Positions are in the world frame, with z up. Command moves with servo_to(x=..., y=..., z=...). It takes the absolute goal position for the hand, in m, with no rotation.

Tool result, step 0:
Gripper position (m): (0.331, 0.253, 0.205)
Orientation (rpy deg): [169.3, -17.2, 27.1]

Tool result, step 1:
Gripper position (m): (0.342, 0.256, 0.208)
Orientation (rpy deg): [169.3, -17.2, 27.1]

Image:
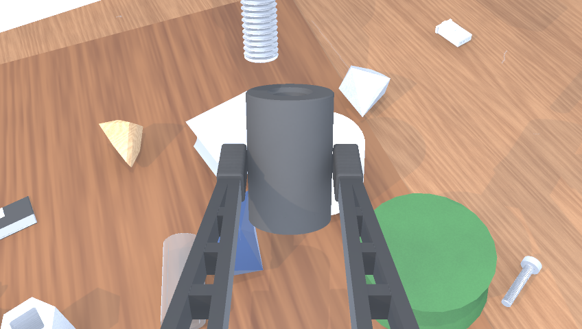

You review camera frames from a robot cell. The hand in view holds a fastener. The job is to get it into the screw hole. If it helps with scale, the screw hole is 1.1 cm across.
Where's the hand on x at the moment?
0.342
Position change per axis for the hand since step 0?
(0.011, 0.003, 0.003)
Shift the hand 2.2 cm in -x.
servo_to(x=0.320, y=0.256, z=0.208)
